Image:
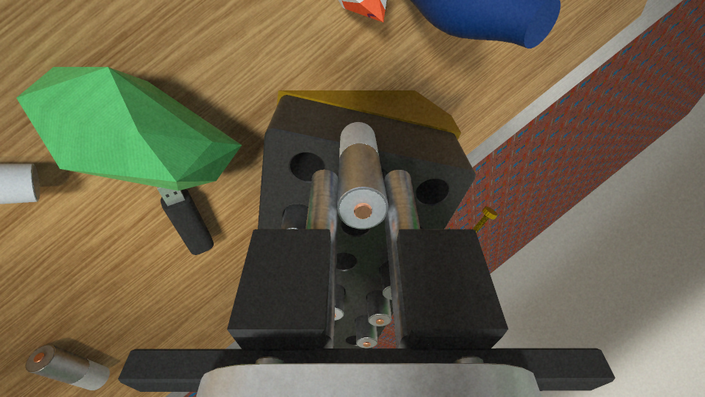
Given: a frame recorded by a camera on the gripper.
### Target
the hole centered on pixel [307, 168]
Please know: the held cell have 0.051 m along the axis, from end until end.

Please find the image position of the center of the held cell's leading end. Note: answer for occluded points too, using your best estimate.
(357, 138)
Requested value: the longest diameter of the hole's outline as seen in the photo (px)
35
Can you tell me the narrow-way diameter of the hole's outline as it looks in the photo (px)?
28
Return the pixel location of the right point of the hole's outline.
(324, 169)
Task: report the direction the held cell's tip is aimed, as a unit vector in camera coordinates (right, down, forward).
[-0.01, -0.55, 0.83]
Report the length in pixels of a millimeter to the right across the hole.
2.3
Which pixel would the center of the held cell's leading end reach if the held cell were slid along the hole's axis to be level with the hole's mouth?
(357, 137)
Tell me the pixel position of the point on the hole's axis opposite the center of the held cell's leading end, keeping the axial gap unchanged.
(307, 169)
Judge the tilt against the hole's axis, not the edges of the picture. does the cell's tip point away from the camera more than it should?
yes
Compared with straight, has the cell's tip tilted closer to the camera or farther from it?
Farther from the camera.
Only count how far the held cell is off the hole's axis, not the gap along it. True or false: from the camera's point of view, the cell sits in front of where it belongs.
True
